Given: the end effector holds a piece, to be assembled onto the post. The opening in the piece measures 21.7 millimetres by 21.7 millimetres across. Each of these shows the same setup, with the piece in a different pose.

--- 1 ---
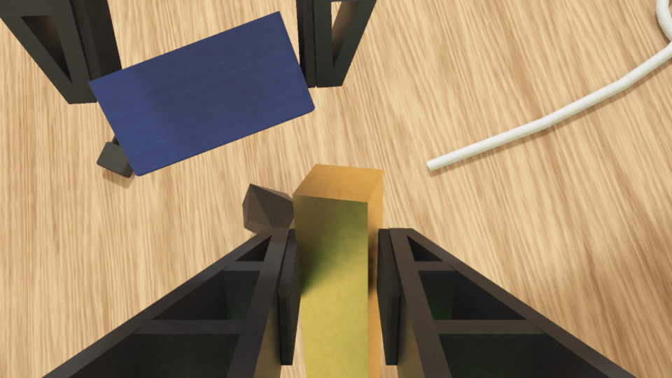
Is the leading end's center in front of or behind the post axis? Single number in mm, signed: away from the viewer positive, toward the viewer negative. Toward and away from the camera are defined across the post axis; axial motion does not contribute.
14.8

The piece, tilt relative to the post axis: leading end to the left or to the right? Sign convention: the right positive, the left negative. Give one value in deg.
16.9

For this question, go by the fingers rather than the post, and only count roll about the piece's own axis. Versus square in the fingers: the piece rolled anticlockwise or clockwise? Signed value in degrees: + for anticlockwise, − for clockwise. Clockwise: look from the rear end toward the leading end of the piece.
-1.3

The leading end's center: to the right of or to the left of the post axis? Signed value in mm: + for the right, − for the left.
-20.5
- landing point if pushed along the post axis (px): [236, 159]
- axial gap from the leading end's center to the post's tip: 7.4 mm

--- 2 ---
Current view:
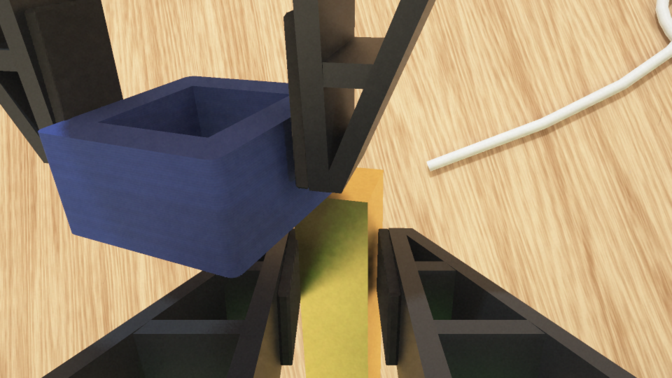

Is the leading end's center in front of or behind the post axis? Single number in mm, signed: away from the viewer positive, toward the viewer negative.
-7.1

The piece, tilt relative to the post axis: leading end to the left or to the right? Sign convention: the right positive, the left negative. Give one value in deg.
1.8

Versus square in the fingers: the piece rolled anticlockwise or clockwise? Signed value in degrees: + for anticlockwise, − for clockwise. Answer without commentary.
-11.4

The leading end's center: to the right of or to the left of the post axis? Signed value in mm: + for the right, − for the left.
-22.8
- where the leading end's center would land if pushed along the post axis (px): [217, 209]
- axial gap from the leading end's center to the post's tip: 0.8 mm
